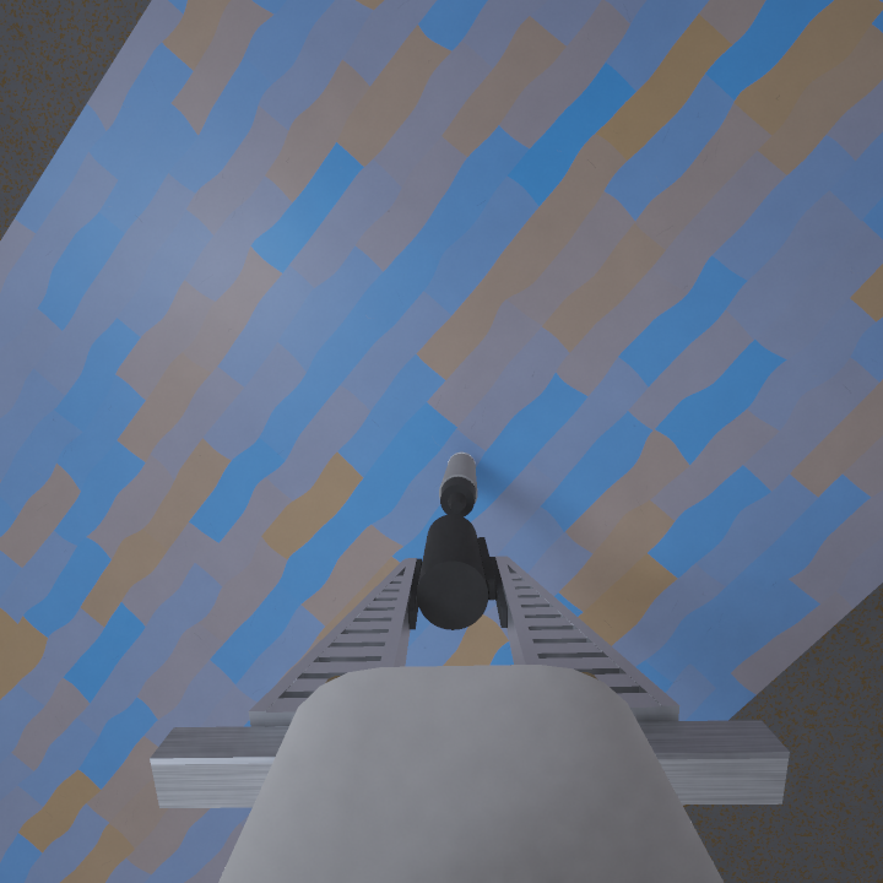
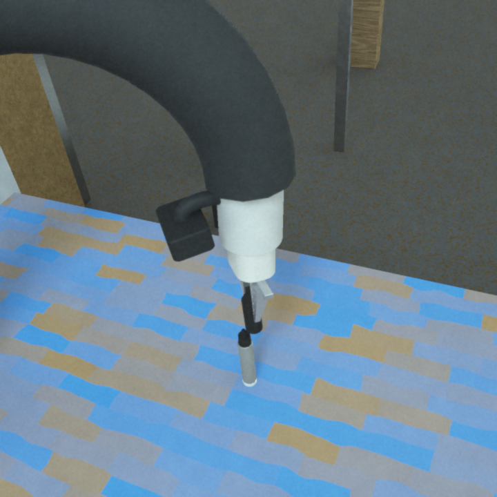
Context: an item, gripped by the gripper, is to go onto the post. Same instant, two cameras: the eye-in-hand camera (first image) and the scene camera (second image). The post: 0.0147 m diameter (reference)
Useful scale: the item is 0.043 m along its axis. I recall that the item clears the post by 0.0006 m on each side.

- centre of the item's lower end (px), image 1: x=452, y=538
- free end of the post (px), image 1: x=456, y=507
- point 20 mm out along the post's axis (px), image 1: x=454, y=524
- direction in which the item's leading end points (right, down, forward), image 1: [0.02, -0.09, 1.00]
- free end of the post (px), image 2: x=243, y=330
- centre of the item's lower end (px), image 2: x=254, y=327
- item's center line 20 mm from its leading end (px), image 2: x=252, y=314
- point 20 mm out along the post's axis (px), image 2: x=241, y=317
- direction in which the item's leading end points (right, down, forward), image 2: [0.10, 0.76, 0.64]
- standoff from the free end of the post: 1 mm
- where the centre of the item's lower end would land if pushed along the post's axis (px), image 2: x=254, y=328
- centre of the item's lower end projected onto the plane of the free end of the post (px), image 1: x=452, y=538
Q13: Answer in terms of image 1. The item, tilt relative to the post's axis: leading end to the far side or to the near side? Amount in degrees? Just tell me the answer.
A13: 1 degree to the far side
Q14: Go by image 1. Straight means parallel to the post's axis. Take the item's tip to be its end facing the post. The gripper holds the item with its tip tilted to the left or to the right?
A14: The tip is tilted to the left.
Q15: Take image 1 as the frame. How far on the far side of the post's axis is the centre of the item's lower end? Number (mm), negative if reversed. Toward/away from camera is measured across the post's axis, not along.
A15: +12
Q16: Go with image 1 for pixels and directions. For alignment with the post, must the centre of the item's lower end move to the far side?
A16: no
